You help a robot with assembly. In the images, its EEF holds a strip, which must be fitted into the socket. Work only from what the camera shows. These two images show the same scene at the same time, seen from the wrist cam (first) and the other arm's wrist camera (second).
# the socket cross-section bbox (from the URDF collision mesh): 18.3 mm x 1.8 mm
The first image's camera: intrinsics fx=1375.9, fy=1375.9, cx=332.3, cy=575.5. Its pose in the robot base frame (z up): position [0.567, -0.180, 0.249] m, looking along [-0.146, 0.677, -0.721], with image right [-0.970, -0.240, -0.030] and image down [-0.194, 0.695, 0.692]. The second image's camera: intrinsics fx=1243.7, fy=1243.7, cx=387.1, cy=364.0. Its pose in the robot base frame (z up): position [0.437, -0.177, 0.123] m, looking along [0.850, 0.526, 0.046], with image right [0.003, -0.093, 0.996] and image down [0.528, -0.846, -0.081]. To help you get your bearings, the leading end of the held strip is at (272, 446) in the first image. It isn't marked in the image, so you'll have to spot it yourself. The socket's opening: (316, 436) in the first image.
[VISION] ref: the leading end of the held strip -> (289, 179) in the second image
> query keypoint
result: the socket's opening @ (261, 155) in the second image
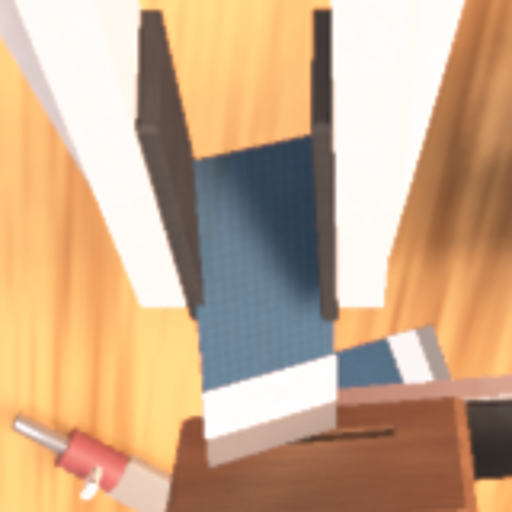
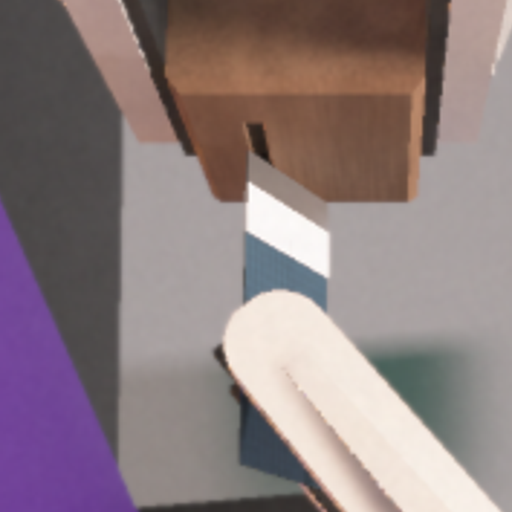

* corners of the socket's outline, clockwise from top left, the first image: (242, 438), (392, 426), (392, 435), (241, 446)
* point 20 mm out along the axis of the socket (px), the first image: (298, 286)
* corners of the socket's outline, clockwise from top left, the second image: (245, 124), (261, 124), (276, 183), (261, 183)
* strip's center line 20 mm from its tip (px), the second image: (286, 335)
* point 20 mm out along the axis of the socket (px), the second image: (257, 321)
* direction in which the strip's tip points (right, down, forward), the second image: [-0.01, -0.95, 0.30]
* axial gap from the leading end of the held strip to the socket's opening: 0.9 mm
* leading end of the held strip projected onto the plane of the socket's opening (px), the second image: (289, 171)
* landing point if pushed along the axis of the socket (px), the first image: (273, 452)

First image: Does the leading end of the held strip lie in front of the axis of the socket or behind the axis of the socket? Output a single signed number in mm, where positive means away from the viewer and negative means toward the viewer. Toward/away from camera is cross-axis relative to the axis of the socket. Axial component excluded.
-2.3

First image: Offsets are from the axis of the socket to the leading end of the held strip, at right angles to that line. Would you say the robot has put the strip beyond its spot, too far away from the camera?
No

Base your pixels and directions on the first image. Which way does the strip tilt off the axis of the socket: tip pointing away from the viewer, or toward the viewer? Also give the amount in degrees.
1° away

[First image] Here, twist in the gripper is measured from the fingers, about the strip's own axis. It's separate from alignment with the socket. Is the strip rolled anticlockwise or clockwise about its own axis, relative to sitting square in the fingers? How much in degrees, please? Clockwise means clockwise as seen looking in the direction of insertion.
30° anticlockwise

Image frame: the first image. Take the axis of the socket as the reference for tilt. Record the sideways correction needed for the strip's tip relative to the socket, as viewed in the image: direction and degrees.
Right, 5°

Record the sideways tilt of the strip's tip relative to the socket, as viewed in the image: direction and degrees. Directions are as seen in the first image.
Left, 5°

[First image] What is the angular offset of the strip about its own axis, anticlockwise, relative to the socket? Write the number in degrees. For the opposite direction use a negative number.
30

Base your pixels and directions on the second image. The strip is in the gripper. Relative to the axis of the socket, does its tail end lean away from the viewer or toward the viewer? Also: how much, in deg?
5° toward

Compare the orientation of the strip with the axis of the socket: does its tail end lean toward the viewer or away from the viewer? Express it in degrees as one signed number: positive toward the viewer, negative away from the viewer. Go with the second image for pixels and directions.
5
